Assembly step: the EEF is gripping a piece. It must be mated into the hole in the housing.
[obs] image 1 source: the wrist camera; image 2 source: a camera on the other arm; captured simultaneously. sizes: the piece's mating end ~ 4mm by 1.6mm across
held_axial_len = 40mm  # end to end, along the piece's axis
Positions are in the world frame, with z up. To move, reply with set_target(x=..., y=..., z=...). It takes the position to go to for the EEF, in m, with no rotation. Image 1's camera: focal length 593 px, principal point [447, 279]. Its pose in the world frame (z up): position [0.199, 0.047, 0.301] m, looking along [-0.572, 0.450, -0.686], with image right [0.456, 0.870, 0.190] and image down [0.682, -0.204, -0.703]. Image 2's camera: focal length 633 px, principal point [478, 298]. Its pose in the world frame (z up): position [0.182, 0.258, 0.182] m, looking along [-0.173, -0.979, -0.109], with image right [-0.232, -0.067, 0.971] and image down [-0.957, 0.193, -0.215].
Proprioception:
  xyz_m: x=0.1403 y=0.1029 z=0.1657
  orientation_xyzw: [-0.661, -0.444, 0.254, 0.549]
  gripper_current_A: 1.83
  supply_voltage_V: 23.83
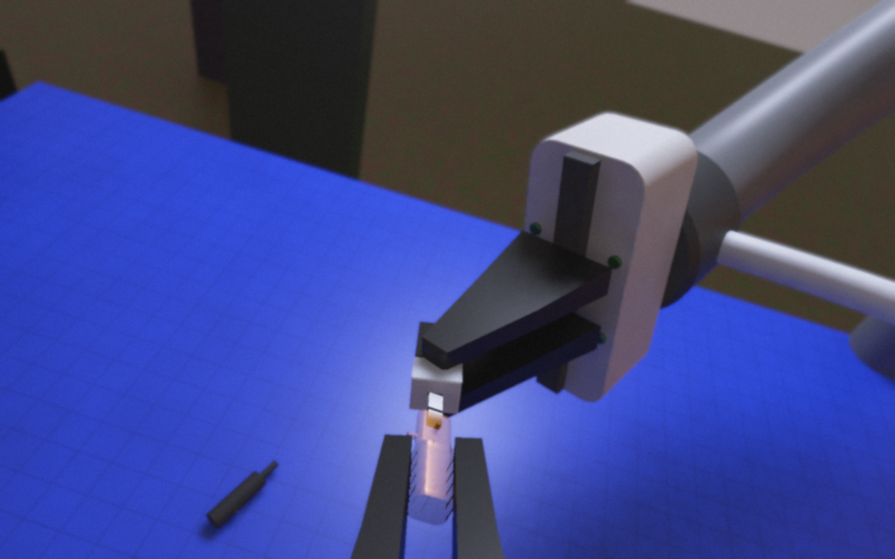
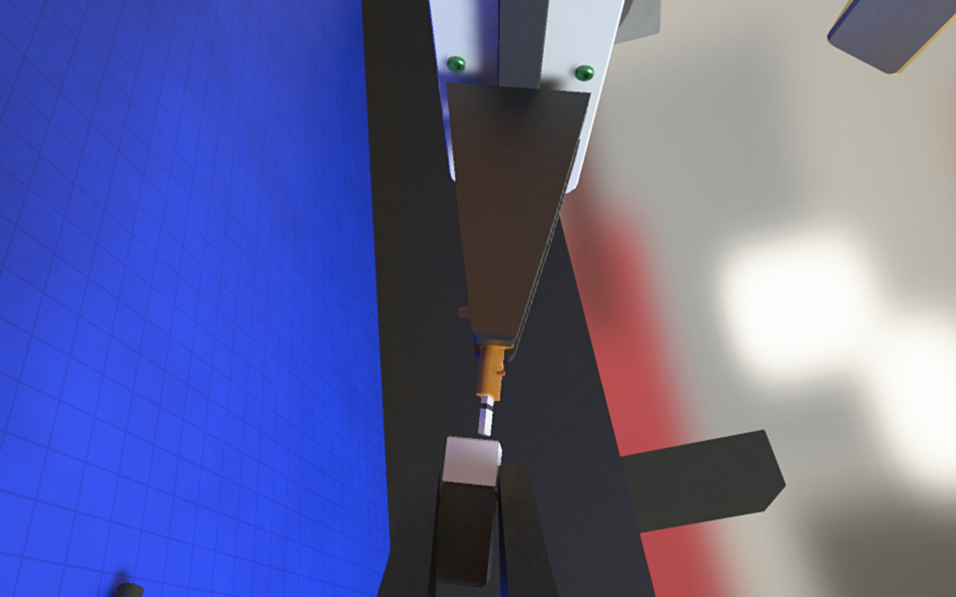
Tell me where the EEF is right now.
x=0.1403 y=0.1029 z=0.1657
